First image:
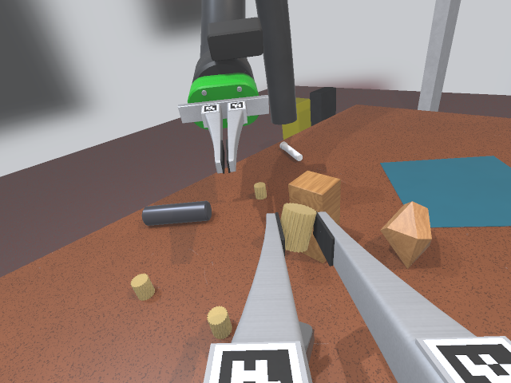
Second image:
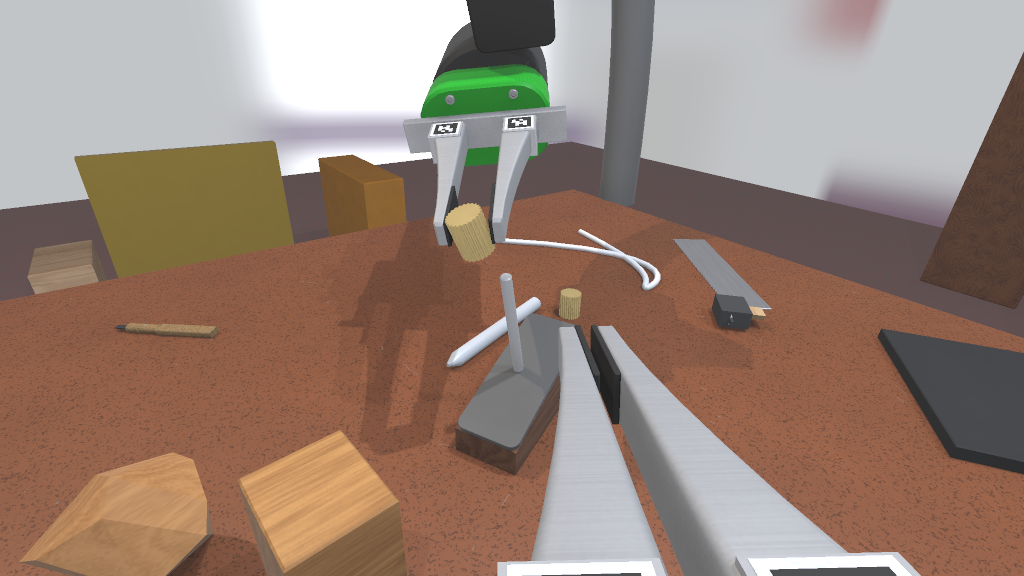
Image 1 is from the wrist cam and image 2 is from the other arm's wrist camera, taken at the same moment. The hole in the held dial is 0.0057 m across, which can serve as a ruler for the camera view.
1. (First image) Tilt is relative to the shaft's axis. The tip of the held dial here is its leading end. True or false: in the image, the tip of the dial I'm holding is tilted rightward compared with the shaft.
False
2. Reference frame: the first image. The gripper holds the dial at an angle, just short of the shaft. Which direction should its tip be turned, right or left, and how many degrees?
Right, 12 degrees
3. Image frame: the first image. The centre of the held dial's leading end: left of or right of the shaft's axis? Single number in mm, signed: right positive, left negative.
9.7
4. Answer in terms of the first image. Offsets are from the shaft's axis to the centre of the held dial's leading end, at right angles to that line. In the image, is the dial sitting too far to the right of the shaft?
Yes
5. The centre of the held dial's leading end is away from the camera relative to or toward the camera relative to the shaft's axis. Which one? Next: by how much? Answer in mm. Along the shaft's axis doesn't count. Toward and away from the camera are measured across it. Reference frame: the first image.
away, 1.2 mm
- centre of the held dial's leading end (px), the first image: [291, 244]
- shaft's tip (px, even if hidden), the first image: [271, 273]
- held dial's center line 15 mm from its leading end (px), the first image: [298, 215]
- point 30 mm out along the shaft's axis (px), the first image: [271, 216]
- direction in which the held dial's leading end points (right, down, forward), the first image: [-0.18, 0.95, 0.26]
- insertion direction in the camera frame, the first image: [0.03, 0.96, 0.28]
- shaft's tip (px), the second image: [505, 276]
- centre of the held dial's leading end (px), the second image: [478, 249]
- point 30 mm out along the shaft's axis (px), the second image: [497, 218]
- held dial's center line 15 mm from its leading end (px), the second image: [465, 221]
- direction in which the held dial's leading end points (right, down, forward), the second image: [0.30, 0.71, 0.64]
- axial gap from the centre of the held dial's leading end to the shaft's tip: 15.4 mm
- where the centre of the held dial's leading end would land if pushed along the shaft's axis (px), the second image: [483, 277]
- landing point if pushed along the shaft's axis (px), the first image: [291, 272]
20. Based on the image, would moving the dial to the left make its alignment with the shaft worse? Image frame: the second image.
Yes
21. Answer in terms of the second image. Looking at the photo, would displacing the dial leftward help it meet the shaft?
No
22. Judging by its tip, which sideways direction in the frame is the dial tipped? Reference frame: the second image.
Right
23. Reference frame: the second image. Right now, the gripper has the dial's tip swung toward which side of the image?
Right
